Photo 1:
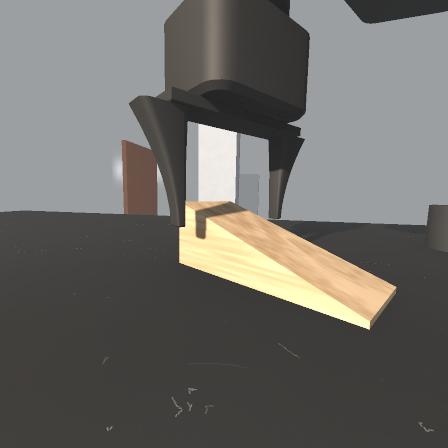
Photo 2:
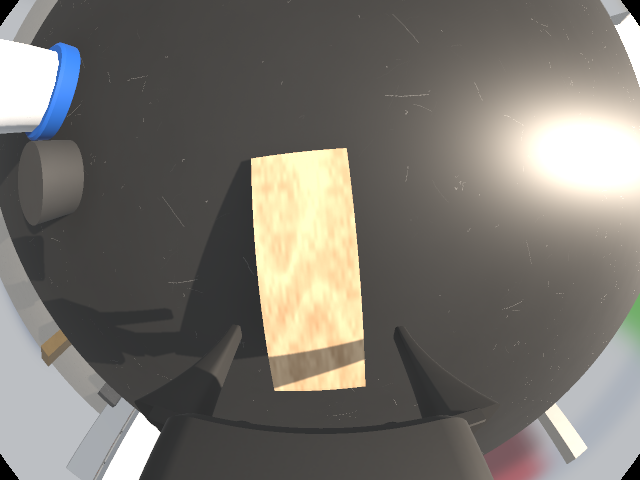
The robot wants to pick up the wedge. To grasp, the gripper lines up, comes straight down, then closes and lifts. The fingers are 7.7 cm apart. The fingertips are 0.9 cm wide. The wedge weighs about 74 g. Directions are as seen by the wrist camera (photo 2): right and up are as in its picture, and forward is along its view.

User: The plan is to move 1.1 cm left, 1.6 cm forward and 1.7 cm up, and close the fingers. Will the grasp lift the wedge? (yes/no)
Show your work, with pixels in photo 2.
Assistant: Open fingertips: (229, 290) and (368, 293)
Their height above the table: 0.9 cm
Way in: clear.
The fingers overlap it by 2.1 cm from their tips.
Width at the pads: 4.7 cm
Once gripped, the pads press on it about 5° from head-on.
Weight: about 74 g
Center of mass: (312, 299), 0.1 cm horizontally from the middle of where it's gripped
The pads can hold that.
Answer: yes

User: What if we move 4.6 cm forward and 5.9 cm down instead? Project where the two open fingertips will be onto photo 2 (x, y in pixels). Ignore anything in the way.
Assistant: (267, 379) and (369, 380)
